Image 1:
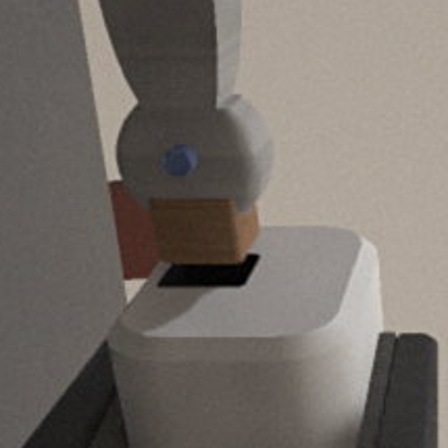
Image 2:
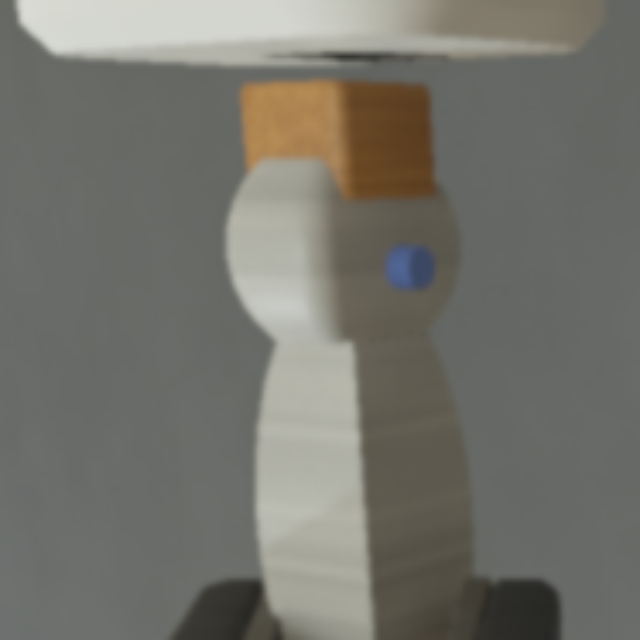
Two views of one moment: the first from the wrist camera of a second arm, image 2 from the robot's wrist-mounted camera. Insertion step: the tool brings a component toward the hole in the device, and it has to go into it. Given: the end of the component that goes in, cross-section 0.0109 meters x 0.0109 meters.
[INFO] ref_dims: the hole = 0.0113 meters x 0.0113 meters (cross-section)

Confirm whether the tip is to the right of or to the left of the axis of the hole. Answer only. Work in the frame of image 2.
Left
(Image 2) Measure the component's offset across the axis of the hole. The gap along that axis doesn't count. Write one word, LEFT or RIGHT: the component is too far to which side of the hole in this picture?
LEFT
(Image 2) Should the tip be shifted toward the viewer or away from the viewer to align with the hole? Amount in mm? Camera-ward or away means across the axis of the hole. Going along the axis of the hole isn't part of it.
2 mm toward
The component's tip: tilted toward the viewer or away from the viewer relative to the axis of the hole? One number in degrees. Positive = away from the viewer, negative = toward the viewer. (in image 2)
0
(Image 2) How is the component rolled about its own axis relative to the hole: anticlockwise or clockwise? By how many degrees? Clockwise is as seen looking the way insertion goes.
1 degree clockwise
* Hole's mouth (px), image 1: (210, 270)
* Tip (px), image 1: (211, 248)
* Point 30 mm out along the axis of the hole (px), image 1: (172, 32)
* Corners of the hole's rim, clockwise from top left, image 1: (179, 253), (262, 253), (243, 288), (153, 288)
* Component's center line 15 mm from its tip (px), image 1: (194, 135)
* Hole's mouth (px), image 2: (358, 56)
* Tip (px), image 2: (336, 84)
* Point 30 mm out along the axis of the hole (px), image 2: (384, 445)
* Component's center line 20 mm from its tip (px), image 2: (354, 343)
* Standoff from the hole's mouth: 2 mm
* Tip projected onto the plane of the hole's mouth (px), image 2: (334, 57)
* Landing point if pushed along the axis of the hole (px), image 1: (213, 261)
